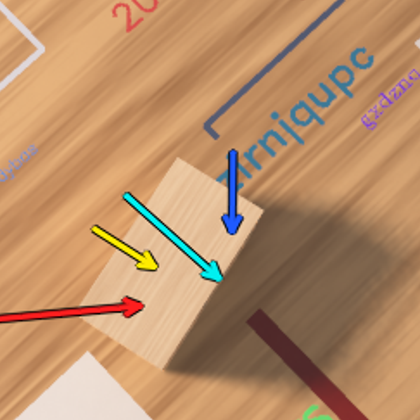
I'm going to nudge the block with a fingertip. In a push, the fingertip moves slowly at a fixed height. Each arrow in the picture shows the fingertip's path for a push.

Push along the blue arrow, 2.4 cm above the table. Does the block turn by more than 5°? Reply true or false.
true
